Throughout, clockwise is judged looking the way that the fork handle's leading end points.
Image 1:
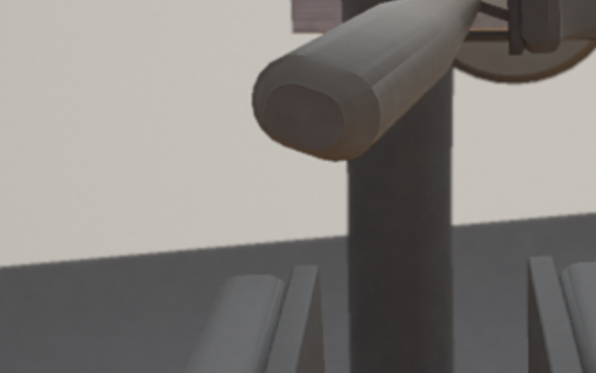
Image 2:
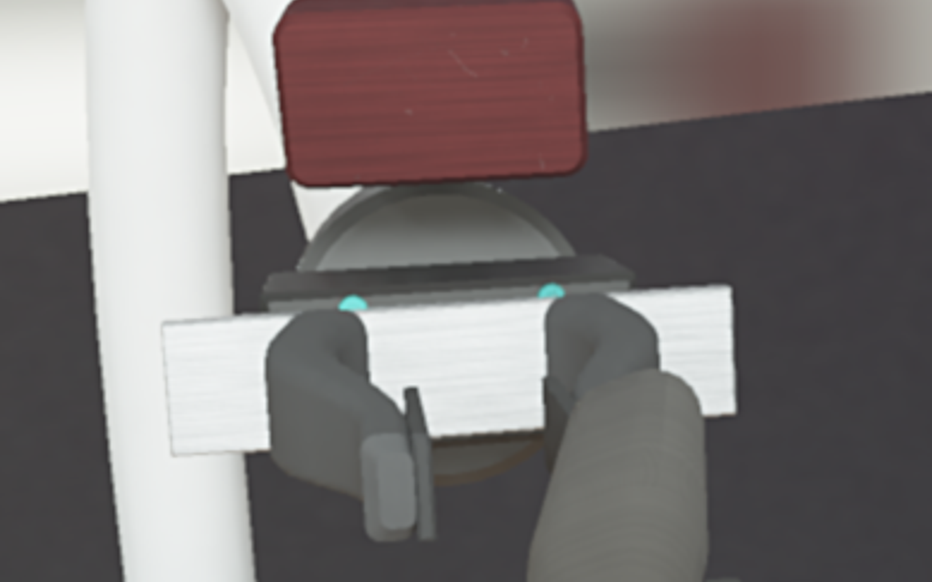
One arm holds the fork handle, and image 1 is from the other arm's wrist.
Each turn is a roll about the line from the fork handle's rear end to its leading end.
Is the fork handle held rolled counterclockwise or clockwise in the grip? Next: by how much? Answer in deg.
Counterclockwise, 19°
